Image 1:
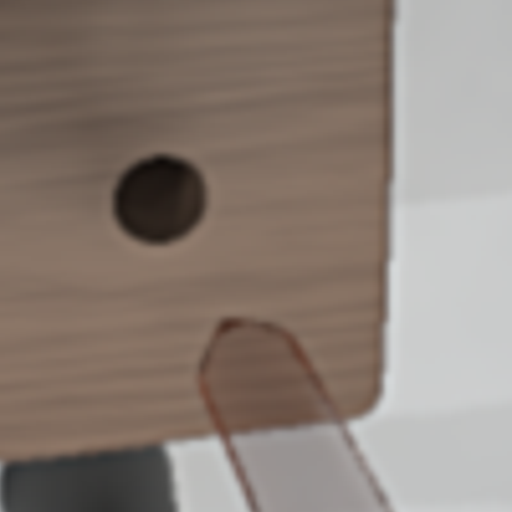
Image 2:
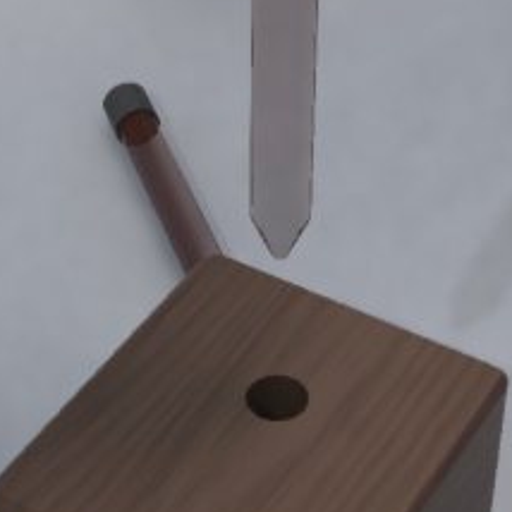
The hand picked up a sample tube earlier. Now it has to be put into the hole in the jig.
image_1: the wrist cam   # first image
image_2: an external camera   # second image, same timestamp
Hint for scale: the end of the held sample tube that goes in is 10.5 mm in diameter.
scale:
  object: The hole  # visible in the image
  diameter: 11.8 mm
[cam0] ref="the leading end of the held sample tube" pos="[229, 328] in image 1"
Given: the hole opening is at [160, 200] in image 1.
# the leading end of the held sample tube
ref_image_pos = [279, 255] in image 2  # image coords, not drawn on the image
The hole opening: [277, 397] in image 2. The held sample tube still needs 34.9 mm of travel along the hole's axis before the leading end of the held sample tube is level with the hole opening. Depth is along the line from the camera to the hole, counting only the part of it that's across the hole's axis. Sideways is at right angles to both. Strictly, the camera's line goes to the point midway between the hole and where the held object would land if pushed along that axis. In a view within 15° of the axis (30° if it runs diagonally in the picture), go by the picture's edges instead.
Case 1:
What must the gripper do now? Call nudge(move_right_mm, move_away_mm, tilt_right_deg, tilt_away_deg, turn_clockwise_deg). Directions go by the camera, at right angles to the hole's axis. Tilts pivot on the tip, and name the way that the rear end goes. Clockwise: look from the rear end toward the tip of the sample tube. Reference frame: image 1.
nudge(-0.3, 0.1, 0, 0, 0)
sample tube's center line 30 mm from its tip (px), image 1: [310, 490]
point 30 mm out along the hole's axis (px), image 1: [216, 309]
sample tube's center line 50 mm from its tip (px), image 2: [284, 16]
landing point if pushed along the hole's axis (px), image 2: [276, 396]
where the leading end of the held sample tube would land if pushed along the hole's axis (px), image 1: [162, 198]
